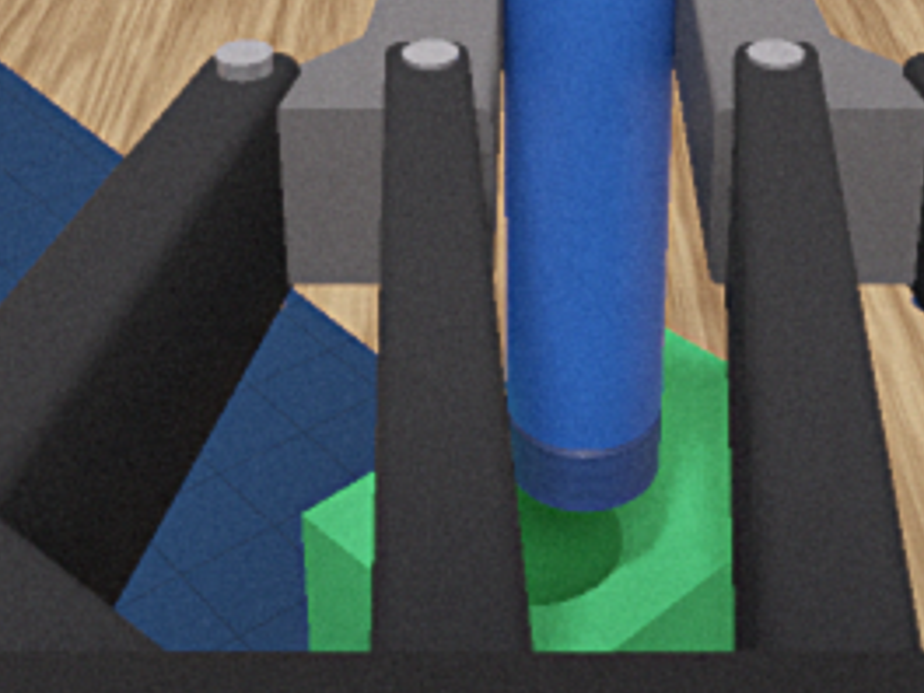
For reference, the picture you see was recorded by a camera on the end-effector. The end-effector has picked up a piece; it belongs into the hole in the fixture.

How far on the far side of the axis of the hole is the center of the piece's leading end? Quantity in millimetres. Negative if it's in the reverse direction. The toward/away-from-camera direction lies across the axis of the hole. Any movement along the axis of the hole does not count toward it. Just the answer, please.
-3
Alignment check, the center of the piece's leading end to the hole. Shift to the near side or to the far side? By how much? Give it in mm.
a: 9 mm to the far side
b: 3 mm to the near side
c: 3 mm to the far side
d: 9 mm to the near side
c
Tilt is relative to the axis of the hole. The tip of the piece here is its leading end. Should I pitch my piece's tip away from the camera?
No.
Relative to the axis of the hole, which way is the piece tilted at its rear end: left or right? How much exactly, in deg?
0°
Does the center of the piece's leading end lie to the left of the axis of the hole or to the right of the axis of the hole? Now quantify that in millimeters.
right, 6 mm
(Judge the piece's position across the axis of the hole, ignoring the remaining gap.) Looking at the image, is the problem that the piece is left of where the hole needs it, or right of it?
It's right of it.
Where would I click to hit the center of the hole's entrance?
(528, 529)
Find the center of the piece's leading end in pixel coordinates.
(583, 463)
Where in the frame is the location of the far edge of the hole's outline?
(530, 466)
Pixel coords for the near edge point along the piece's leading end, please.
(584, 512)
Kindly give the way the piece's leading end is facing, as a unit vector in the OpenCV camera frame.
[0.00, 0.91, 0.42]
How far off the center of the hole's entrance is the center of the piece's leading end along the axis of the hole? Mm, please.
12 mm
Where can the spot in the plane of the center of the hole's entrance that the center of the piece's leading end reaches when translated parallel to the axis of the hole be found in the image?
(582, 546)
